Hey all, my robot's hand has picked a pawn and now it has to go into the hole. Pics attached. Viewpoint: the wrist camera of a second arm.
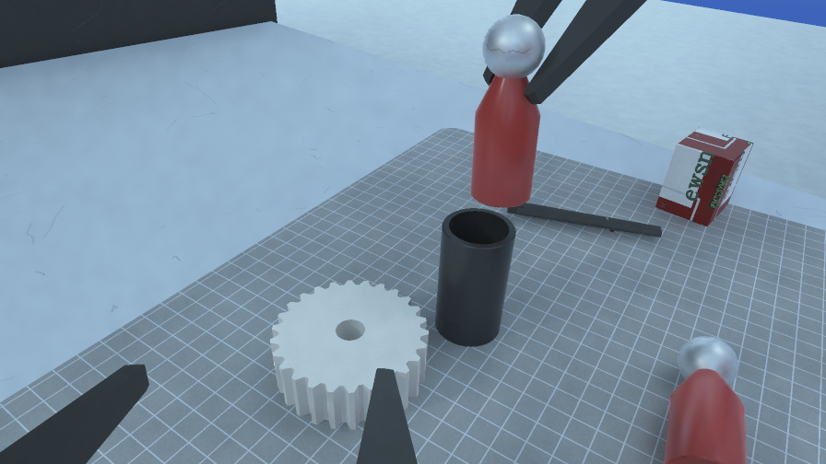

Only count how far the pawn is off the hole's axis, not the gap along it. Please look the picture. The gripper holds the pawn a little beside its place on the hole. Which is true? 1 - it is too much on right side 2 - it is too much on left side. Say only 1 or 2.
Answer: 1
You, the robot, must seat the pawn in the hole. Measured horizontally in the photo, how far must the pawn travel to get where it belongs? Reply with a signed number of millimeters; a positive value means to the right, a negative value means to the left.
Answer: -6.1 mm
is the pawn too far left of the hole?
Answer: no
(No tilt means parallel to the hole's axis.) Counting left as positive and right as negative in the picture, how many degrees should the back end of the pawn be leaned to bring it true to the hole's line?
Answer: -3°
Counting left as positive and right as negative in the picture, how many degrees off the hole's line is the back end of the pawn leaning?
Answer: 3°
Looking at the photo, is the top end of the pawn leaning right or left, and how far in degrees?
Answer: Left, 3°
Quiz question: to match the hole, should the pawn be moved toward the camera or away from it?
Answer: Toward it
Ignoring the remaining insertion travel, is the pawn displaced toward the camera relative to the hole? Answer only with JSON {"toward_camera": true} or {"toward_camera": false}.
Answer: {"toward_camera": false}
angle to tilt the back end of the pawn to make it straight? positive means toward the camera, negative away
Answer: +2°
